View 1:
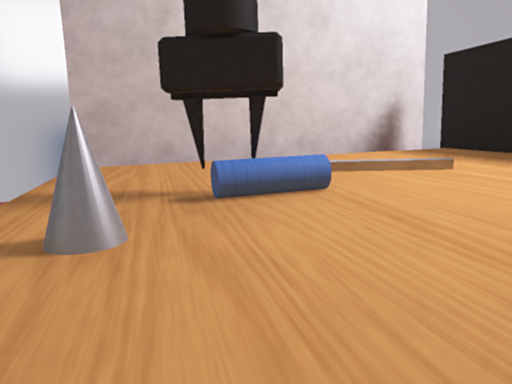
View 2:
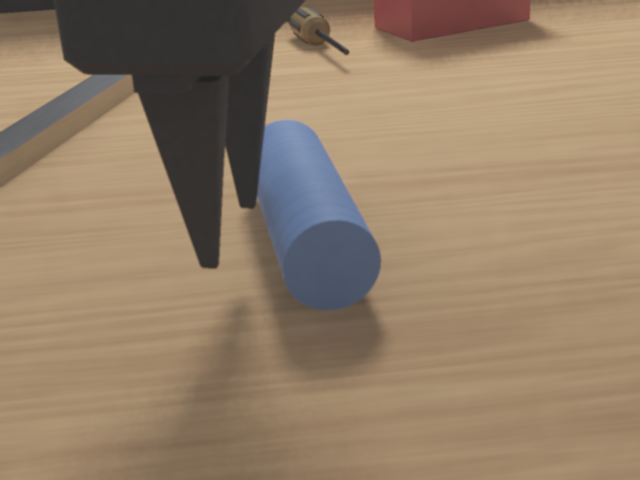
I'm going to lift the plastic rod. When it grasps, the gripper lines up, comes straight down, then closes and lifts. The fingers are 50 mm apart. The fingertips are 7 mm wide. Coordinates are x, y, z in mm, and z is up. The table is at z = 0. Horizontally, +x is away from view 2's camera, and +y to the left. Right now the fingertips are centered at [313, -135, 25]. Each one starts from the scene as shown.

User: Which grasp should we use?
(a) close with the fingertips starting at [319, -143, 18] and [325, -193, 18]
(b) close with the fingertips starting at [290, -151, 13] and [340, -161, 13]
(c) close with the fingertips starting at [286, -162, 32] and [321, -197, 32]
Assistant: (a)

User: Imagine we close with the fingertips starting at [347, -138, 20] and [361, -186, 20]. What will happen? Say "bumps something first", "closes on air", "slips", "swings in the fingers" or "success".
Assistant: success

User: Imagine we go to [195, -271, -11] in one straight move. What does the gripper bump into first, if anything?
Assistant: The plastic rod

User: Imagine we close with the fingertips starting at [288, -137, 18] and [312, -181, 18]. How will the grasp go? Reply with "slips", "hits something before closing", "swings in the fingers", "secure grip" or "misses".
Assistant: hits something before closing

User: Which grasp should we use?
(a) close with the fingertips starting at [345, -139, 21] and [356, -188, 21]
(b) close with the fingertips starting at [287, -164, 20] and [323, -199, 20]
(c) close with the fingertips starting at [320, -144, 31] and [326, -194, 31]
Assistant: (a)

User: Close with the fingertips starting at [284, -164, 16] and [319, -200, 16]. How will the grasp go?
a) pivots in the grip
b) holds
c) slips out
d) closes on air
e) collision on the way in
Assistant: c
